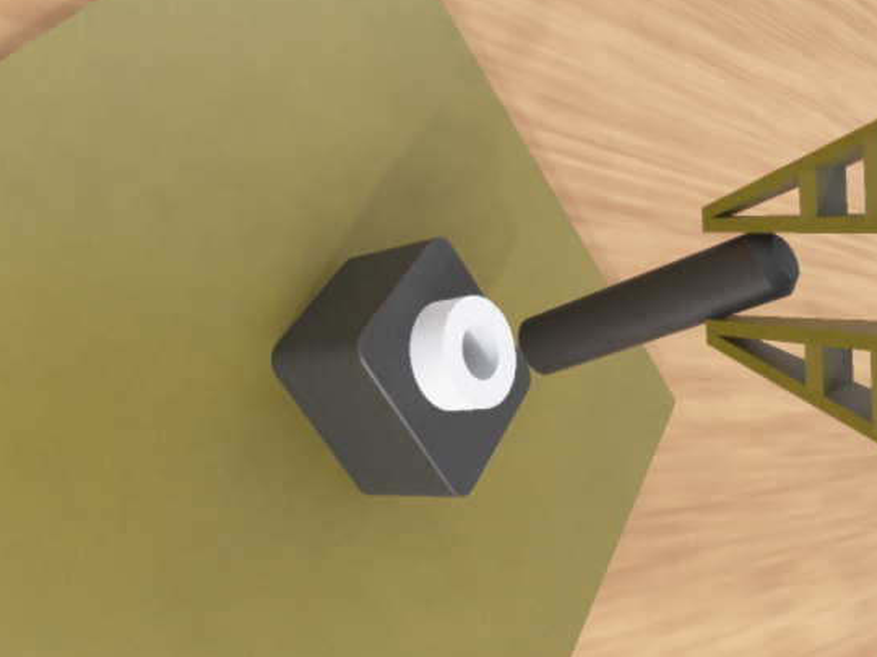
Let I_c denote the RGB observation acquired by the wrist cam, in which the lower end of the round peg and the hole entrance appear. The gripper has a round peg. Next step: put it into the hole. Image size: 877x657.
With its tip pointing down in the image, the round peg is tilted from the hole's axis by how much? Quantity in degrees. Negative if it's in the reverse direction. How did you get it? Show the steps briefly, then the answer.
Tip at (530, 349)
30 mm back along its center line: (719, 281)
If it were straight, that would be at (733, 325)
The difference has a component of 45.8 px up in the image
At about 8.29 px/mm, that's 45.8 / 8.29 = 5.5 mm
Its tail end leans asin(5.5 / 30) = 11° that way, so its tip points down in the image
=> 11
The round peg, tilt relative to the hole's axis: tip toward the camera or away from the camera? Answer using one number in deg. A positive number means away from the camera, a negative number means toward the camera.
1
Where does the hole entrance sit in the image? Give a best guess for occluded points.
(480, 351)
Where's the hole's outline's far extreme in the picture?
(498, 349)
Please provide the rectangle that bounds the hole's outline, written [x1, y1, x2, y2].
[461, 322, 499, 380]
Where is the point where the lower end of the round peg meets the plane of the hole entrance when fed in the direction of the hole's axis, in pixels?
(479, 354)
